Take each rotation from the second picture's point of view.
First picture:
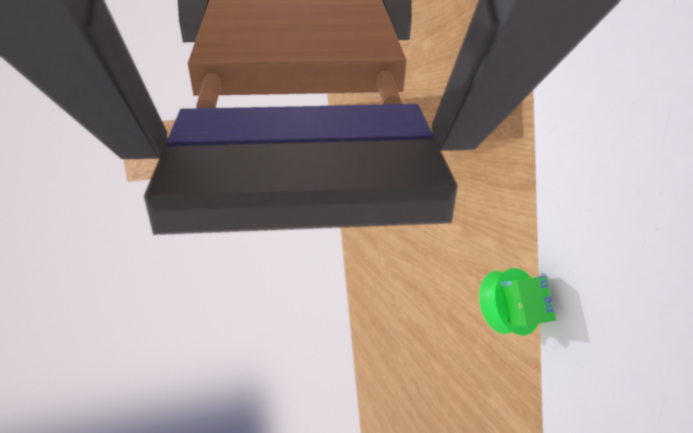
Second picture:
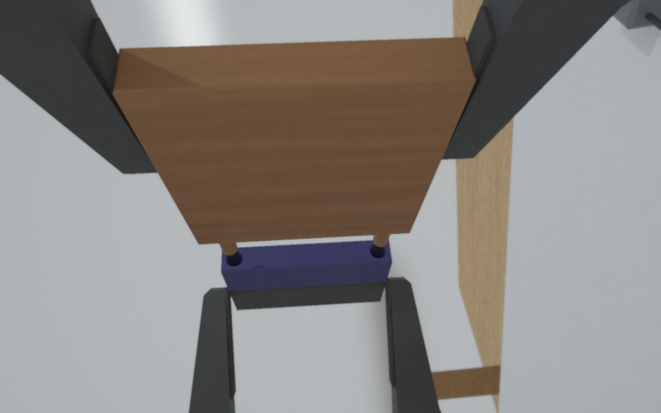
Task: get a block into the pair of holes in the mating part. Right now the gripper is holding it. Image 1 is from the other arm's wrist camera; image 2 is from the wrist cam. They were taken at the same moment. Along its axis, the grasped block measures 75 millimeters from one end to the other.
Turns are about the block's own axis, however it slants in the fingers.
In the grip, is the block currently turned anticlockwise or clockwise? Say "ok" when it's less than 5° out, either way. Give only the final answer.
ok

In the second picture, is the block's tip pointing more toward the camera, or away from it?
away
